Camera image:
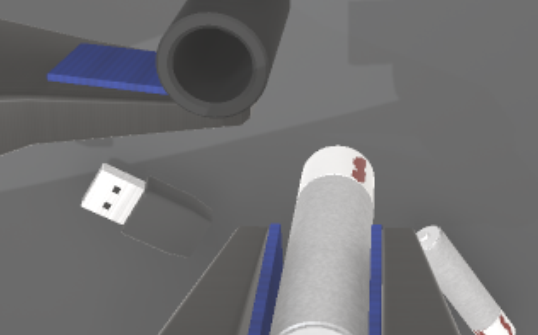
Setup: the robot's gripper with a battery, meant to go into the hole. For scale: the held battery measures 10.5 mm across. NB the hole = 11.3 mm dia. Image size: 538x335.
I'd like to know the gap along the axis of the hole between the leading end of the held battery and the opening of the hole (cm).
0.1 cm

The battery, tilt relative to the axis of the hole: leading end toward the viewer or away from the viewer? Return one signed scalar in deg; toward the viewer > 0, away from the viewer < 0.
-3

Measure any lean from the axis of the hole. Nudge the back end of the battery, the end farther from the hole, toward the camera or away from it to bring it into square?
Away from it

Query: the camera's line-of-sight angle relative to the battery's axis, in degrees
26 degrees

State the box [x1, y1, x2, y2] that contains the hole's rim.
[171, 29, 251, 104]

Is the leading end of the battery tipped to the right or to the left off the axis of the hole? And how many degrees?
right, 1 degree

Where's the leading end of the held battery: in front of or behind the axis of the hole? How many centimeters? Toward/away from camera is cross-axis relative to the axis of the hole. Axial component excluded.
behind, 1.1 cm

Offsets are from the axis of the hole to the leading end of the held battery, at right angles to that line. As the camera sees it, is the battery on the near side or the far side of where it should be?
the far side

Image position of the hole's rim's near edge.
(219, 30)

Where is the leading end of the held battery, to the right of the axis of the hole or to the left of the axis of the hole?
right

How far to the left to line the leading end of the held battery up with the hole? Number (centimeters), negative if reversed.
2.1

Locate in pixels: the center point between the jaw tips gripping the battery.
(327, 272)

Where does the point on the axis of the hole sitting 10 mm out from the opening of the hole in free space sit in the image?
(198, 96)

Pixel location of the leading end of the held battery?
(338, 177)

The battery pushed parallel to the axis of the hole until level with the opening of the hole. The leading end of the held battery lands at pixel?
(338, 175)

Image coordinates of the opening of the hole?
(211, 67)

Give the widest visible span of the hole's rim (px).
82 px

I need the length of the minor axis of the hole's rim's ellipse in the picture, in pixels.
73 px

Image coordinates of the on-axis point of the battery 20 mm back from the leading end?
(330, 247)

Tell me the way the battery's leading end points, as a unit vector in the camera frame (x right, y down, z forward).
[0.04, -0.37, 0.93]
